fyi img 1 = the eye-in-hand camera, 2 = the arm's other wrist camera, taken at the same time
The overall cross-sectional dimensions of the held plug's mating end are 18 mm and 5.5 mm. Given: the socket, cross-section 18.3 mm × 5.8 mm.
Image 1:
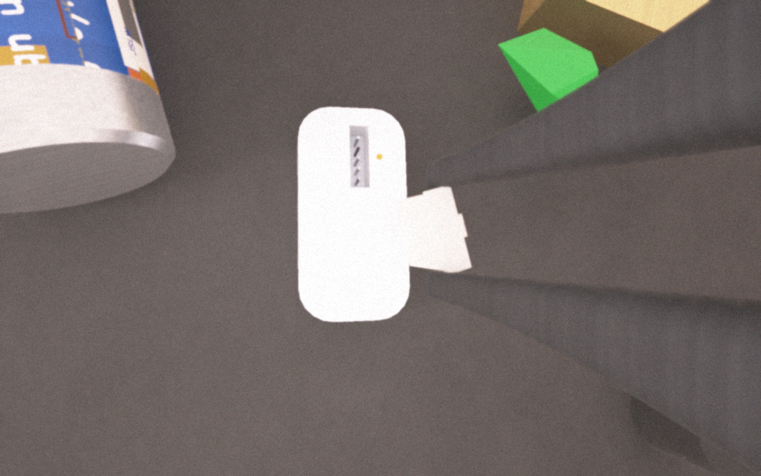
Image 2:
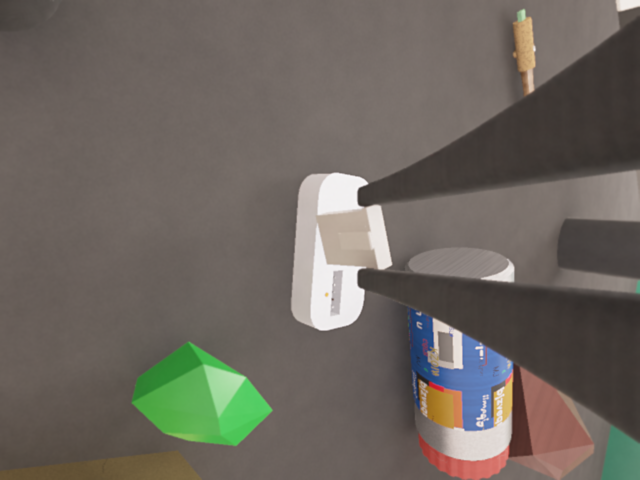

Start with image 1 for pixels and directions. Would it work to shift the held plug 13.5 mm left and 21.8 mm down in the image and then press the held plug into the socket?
No. That move goes the wrong way. Swing the held plug's back end 6.1° left and 6.1° up in the image, pivoting on its leading end. Twist it 16.1° clockwise, as seen from its back end. Shift the held plug 13.5 mm left and 21.8 mm up in the image. Then guide it straight in.
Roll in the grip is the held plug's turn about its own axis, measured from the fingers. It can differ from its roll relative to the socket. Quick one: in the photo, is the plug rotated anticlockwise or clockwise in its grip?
It's rotated anticlockwise in its grip.
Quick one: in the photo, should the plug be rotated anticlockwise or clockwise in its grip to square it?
It should be rotated clockwise in its grip.
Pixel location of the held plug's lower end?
[410, 231]
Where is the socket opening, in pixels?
[359, 156]
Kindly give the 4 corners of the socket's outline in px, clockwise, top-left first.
[348, 125], [368, 125], [370, 188], [350, 187]
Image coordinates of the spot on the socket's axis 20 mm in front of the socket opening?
[371, 134]
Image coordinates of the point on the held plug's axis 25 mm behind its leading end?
[448, 229]
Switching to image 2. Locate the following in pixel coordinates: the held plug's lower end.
[326, 238]
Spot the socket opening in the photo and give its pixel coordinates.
[336, 293]
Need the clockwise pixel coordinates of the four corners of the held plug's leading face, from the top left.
[314, 215], [326, 211], [337, 260], [325, 264]
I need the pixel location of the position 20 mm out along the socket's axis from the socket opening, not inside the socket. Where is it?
[377, 304]
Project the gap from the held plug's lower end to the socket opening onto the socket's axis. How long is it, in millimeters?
4.8 mm
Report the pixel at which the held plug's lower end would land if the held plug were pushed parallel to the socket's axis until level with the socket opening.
[317, 237]
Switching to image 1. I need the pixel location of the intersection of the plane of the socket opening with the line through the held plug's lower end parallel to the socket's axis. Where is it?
[405, 233]
